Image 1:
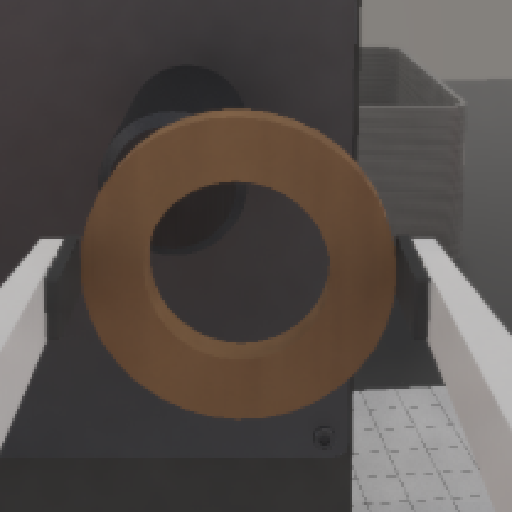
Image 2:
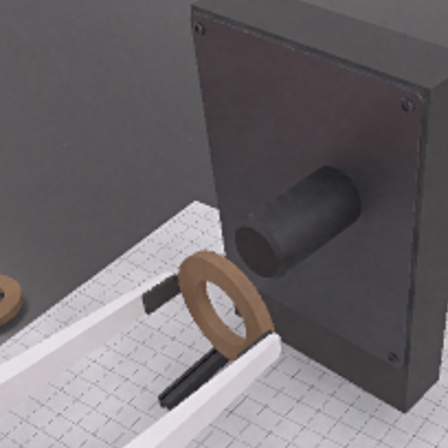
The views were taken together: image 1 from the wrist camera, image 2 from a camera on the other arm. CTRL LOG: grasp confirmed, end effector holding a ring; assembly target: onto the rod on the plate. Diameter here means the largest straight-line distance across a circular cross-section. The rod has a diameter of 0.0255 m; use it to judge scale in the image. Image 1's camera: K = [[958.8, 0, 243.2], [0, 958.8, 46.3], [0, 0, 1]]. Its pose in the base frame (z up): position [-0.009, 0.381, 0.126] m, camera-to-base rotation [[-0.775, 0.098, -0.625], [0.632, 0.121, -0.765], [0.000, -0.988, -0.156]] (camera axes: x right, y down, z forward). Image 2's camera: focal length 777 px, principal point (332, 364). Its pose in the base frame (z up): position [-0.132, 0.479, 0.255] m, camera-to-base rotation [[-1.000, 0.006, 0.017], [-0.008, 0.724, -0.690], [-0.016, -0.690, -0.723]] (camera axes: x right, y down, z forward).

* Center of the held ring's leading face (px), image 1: (239, 258)
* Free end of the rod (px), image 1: (172, 187)
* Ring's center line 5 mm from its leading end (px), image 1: (237, 271)
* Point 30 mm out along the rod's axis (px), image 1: (156, 253)
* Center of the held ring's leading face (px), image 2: (231, 306)
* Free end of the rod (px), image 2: (255, 252)
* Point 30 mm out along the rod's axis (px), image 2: (196, 294)
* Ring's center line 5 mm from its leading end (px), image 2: (220, 313)
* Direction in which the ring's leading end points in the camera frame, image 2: [0.68, -0.54, 0.50]
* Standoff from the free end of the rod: 24.6 mm
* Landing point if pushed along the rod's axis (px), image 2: (279, 270)
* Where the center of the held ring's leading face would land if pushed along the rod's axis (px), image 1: (239, 203)
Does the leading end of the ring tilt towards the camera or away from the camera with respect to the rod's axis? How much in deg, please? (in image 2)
2° towards
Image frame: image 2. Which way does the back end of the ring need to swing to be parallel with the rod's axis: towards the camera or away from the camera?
Towards
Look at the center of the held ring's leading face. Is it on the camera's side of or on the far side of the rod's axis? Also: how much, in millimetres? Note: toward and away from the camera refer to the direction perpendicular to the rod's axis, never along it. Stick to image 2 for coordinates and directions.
5.6 mm to the camera's side
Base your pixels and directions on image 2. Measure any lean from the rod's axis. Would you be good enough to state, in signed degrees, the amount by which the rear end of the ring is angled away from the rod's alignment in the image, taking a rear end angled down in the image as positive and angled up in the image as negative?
-3°
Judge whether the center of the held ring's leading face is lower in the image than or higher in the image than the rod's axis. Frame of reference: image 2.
Lower
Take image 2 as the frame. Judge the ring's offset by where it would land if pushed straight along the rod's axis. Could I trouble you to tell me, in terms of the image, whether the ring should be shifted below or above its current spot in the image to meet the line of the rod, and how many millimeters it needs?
Above, 10.4 mm
